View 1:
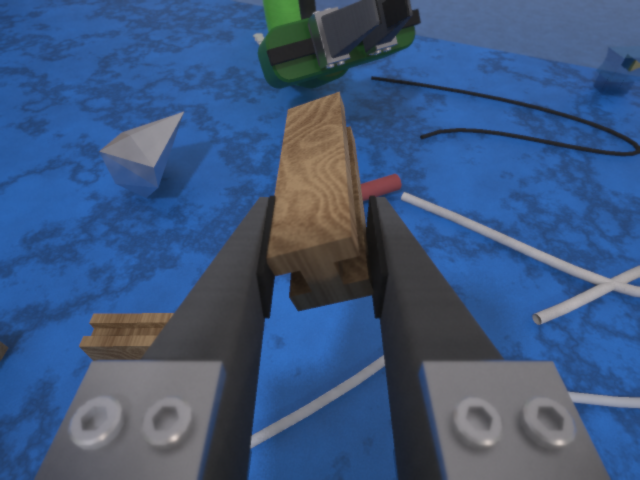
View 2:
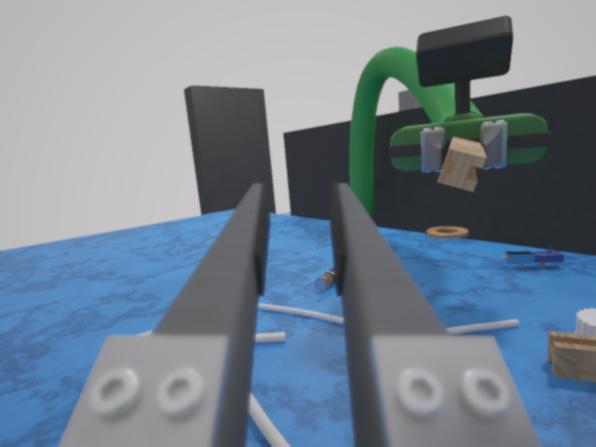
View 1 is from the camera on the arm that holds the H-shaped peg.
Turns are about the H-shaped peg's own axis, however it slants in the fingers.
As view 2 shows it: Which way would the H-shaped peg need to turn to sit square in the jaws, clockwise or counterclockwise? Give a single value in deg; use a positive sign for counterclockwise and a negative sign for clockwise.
19.3

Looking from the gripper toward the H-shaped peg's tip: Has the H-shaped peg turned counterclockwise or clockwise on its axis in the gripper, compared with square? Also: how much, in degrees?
counterclockwise, 19.3°

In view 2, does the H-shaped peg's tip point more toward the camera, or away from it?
toward

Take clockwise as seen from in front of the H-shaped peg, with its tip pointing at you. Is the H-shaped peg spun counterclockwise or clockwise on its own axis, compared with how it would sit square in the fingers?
clockwise

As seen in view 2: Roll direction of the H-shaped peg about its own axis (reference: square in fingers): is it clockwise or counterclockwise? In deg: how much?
clockwise, 19.3°
